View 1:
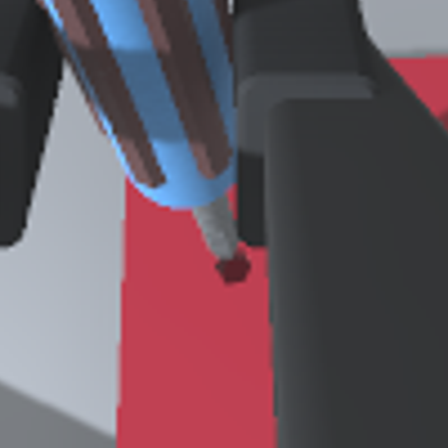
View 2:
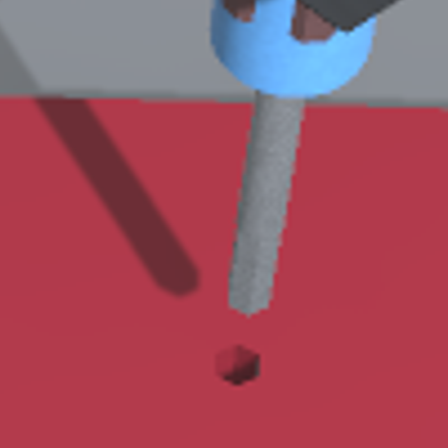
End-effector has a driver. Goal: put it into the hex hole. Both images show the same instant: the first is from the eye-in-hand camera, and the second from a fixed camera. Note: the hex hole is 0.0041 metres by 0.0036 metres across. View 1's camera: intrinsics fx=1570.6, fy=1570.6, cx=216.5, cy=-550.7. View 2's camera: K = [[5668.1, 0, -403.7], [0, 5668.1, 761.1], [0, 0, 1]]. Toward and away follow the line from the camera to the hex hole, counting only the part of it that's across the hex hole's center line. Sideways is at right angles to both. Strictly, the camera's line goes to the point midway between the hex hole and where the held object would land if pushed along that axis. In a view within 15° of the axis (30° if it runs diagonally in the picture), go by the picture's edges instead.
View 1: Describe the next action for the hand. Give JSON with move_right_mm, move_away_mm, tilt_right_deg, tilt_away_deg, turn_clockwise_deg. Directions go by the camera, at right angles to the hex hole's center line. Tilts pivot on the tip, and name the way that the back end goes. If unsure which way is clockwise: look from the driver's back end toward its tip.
{"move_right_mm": 0.1, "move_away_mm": 0.0, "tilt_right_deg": 0, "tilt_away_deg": 0, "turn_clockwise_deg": 0}
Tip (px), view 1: (223, 241)
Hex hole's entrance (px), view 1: (233, 265)
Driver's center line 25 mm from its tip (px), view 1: (196, 165)
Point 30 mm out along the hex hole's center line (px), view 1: (202, 178)
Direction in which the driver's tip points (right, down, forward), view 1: [0.10, 0.66, 0.75]
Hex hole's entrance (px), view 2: (237, 365)
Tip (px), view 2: (247, 297)
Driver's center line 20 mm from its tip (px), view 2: (272, 141)
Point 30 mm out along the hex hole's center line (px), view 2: (271, 134)
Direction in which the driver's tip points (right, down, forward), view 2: [0.00, 0.52, 0.85]
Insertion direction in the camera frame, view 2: [0.01, 0.52, 0.86]
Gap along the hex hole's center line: 9.3 mm
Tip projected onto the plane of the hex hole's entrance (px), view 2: (237, 366)
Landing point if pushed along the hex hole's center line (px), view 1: (232, 265)
